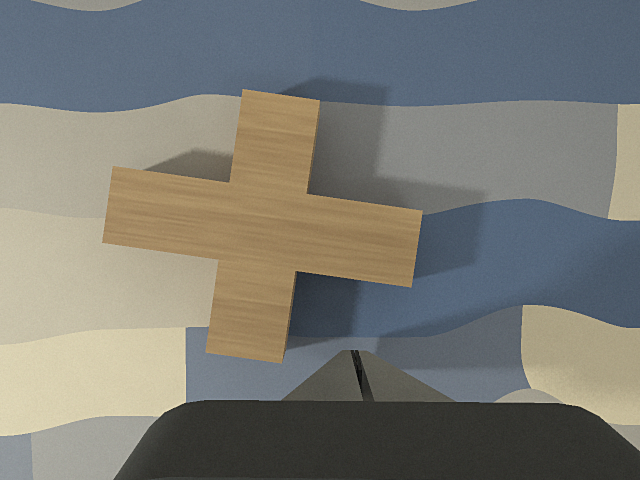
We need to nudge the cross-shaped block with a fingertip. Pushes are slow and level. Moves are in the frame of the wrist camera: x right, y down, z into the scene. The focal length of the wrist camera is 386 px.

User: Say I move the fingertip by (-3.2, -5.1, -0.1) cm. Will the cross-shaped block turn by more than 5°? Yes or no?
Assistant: No

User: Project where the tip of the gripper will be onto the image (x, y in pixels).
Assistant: (275, 239)

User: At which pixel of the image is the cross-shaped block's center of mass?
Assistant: (265, 227)

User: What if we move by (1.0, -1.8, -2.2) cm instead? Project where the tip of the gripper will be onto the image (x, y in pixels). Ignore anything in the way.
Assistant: (386, 333)

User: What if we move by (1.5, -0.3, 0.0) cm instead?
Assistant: (391, 358)
